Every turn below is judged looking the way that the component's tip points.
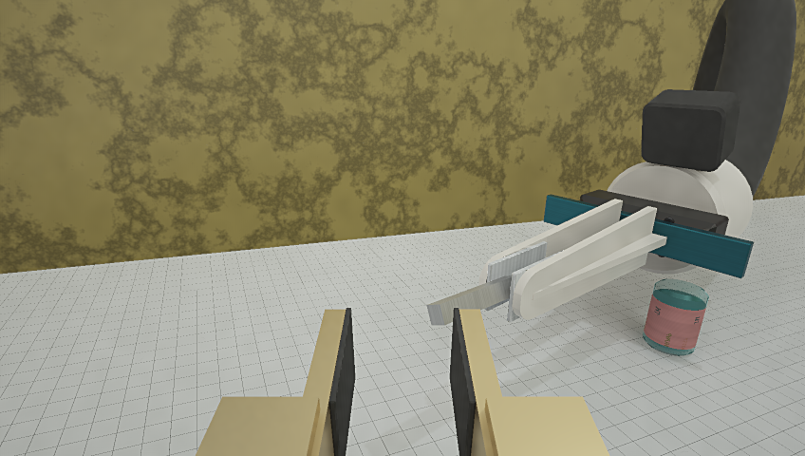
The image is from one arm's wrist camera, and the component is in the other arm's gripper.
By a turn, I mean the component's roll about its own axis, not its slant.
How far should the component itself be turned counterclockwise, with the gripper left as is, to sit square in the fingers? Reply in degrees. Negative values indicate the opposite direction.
+25
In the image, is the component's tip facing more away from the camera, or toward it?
Toward
